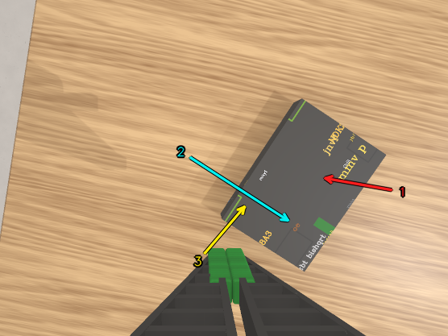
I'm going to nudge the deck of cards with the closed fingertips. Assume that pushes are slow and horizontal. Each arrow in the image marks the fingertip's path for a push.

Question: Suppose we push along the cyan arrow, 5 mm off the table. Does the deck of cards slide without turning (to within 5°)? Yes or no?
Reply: No
